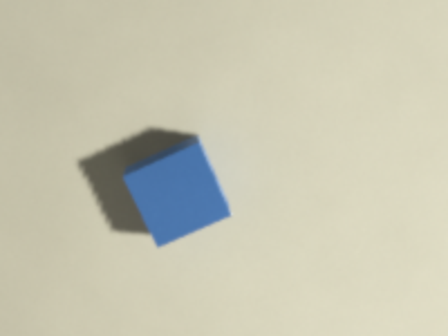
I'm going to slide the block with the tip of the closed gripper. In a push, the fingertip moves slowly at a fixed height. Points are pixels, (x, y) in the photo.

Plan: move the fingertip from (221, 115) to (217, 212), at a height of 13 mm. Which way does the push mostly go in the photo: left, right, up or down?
down

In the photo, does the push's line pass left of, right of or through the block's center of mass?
Right of it

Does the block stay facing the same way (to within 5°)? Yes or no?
No
